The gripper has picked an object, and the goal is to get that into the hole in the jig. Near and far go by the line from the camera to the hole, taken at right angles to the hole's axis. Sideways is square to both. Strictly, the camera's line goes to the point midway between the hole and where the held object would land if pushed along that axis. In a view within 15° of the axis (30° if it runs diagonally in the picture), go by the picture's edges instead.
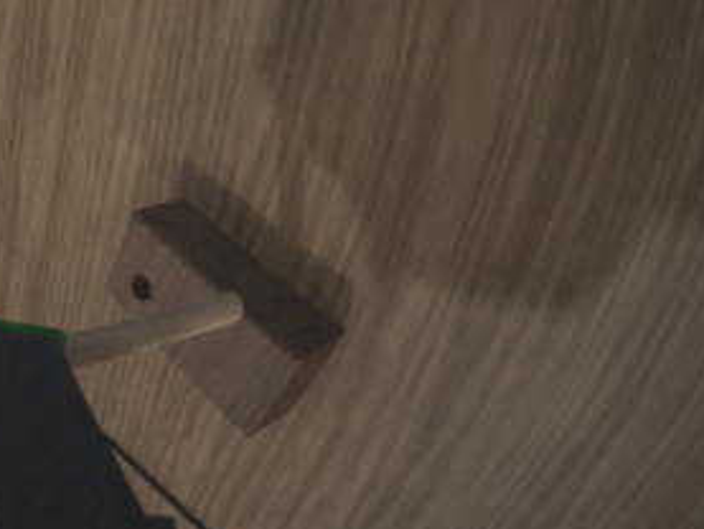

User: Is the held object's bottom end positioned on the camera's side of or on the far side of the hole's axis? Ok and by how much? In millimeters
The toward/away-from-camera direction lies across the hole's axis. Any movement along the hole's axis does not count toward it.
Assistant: Camera's side, 28.2 mm
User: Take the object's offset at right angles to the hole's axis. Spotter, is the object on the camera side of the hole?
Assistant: Yes
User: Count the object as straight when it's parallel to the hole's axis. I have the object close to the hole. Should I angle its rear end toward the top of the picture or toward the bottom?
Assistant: Bottom
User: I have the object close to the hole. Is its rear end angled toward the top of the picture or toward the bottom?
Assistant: Top
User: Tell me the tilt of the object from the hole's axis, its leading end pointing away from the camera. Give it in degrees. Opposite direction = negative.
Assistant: -1
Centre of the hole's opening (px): [141, 287]
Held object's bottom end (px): [231, 306]
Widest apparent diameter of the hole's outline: 29 px
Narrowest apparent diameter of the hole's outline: 19 px
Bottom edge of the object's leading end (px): [235, 321]
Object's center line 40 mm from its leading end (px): [84, 347]
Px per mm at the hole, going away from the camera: 2.4
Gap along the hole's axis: 0.5 mm
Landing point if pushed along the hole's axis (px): [232, 306]
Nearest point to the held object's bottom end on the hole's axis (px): [139, 288]
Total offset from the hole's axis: 30.9 mm
